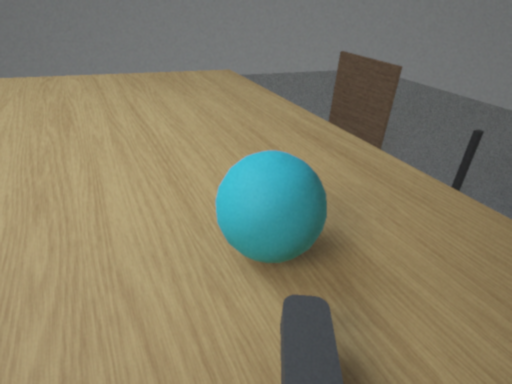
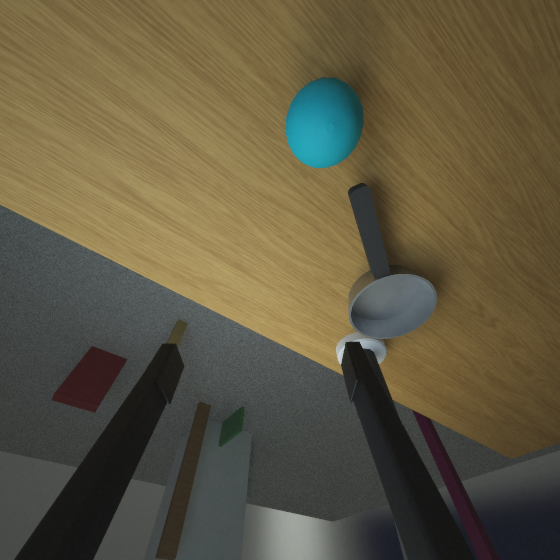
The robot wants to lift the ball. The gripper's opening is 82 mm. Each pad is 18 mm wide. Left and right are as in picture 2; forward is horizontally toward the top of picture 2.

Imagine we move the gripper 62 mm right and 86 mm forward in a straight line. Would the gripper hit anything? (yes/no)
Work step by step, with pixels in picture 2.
Path of the gripper's tip: (261, 354) to (453, 171)
Height above the table: 231 mm to 231 mm
Nothing is in the way.
Answer: no
